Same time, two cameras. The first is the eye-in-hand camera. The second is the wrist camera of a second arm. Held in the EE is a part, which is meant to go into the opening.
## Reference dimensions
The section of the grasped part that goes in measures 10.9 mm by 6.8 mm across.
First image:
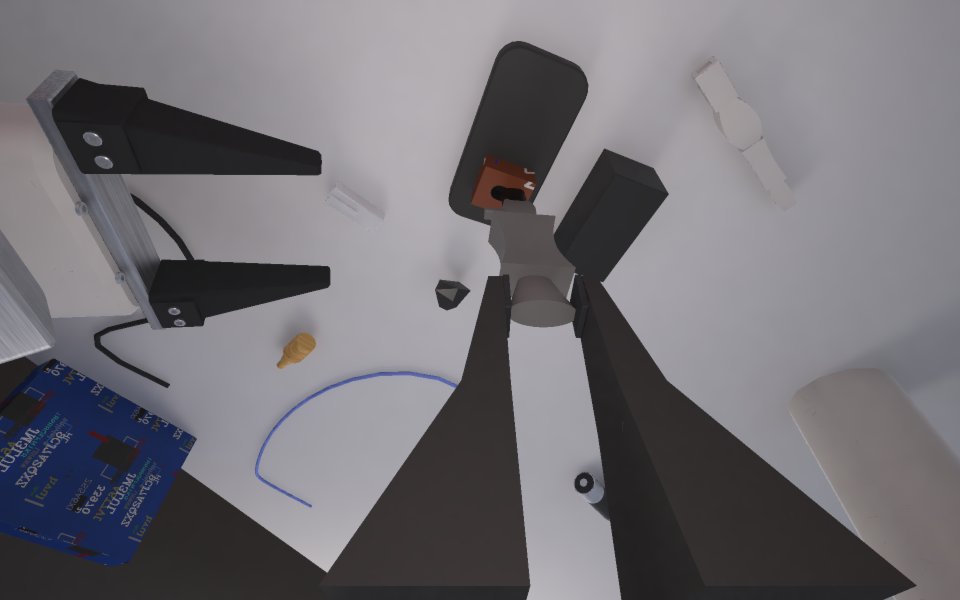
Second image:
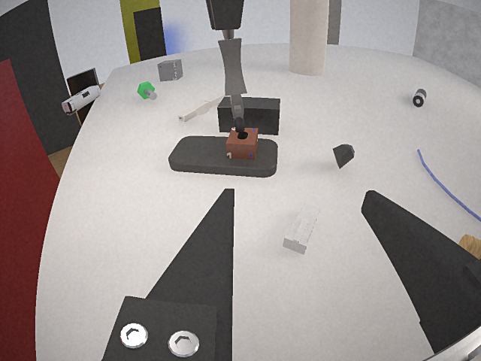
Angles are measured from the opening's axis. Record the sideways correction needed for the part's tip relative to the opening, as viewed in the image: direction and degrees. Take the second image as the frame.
Left, 3.8°
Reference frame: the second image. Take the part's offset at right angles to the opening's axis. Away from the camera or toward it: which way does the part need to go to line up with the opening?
toward
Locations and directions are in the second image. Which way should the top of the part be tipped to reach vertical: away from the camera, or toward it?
toward
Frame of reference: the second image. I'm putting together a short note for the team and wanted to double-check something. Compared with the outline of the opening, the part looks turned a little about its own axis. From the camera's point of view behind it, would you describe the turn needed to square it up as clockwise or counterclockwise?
Clockwise
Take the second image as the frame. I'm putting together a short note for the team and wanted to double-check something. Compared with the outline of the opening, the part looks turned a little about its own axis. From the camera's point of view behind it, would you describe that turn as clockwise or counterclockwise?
Counterclockwise
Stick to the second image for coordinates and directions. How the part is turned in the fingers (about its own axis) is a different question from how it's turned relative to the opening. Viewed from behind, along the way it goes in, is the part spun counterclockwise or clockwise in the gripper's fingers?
clockwise
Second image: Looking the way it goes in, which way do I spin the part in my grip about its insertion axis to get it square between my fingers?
Counterclockwise
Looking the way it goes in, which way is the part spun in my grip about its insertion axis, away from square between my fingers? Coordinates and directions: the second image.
Clockwise
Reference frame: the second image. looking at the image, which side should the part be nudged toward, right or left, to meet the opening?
right
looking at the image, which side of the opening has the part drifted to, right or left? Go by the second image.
left
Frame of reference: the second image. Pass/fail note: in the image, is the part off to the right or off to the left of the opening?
Off to the left
